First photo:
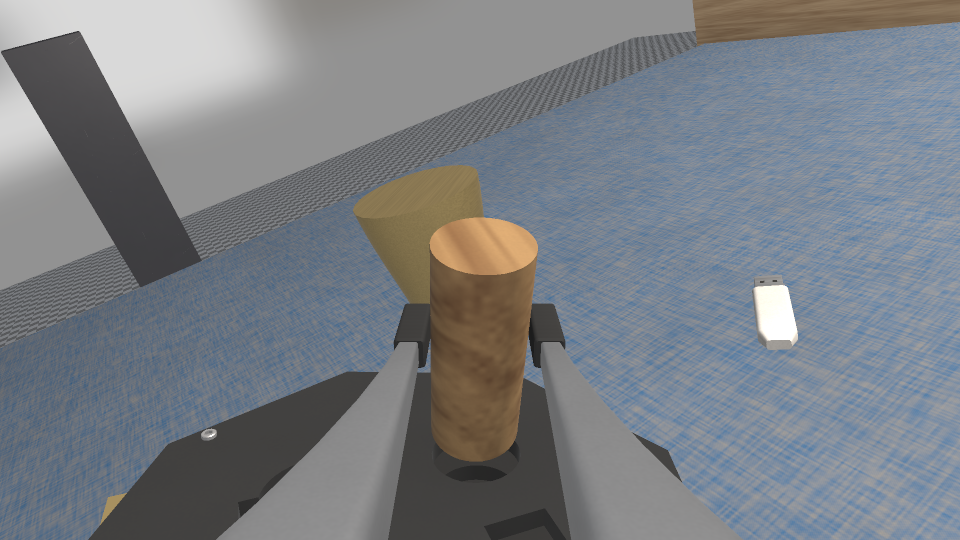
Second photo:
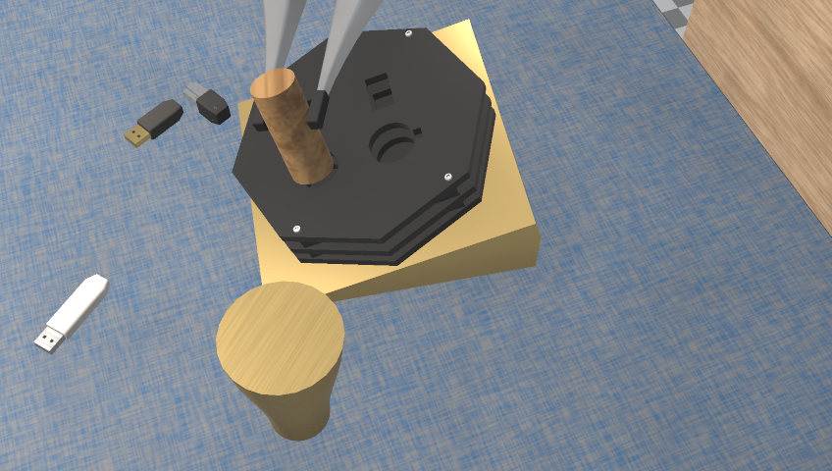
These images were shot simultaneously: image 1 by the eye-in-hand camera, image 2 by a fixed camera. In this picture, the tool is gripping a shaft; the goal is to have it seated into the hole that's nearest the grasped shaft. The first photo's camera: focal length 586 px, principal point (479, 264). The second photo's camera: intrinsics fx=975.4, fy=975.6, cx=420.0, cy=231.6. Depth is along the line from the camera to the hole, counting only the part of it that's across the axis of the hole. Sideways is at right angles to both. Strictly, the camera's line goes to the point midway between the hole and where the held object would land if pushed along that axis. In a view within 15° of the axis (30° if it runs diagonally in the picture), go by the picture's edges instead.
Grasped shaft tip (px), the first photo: (474, 425)
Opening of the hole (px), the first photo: (476, 452)
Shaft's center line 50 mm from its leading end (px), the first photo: (481, 287)
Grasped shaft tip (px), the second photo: (312, 169)
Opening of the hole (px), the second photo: (317, 168)
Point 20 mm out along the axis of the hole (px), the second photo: (304, 149)
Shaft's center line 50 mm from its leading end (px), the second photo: (280, 101)
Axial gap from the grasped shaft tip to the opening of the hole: 6 mm
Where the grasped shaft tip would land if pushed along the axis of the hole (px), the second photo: (316, 175)
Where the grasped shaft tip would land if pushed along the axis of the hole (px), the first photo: (474, 443)
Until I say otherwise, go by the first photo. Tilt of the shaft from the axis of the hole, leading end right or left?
Left
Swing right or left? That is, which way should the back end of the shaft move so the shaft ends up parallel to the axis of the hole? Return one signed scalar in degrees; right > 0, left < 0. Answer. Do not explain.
-2
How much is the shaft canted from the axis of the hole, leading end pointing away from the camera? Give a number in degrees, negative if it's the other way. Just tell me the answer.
+14
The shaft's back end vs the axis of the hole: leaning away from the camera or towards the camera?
Towards
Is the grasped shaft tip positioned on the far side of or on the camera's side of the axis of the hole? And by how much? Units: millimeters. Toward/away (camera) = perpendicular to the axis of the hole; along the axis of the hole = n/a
Far side, 4 mm
